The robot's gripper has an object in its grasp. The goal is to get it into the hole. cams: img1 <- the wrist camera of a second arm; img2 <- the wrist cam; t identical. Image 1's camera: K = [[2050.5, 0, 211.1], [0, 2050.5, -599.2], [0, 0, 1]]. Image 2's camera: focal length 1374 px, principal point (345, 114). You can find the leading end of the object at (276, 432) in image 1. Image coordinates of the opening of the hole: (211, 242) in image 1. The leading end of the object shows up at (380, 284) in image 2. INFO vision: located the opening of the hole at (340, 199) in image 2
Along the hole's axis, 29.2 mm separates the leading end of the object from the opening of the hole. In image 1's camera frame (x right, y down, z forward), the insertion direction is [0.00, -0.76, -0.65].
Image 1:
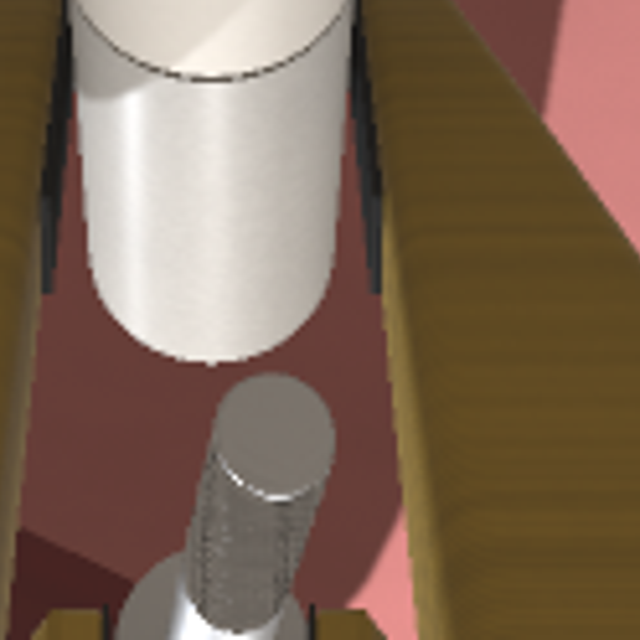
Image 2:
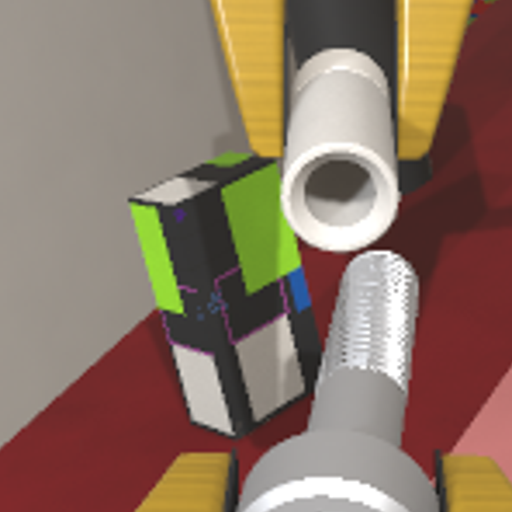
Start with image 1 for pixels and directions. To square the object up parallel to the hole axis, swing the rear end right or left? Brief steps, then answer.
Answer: Tip at (276, 432)
30 mm back along its center line: (235, 577)
If it were straight, that would be at (269, 577)
The difference has a component of 34.3 px left
At about 11.19 px/mm, that's 34.3 / 11.19 = 3.1 mm
Its rear end leans asin(3.1 / 30) = 6° that way, so its tip points right
So: right
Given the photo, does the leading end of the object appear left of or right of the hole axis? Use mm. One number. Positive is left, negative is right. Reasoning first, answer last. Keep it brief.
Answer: Tip at (276, 432), hole at (211, 242)
Gap along the axis ≈ 29.2 mm
Pushed straight in, it lands at (284, 252)
Its miss has a component of 73.3 px right
Scale that way ≈ 14.12 px/mm
Offset = 73.3 / 14.12 = 5.2 mm
So: -5.2
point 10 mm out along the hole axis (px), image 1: (211, 308)
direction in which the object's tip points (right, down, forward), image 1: [0.10, -0.76, -0.64]
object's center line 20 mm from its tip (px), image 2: (366, 363)
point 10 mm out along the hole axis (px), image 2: (339, 227)
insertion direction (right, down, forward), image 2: [0.00, -0.33, 0.94]
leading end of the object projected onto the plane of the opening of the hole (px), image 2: (375, 194)
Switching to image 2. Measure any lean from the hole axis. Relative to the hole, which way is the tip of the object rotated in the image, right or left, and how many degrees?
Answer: Right, 6 degrees
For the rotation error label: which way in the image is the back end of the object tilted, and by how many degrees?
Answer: Left, 6°
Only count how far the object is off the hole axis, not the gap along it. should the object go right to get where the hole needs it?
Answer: no
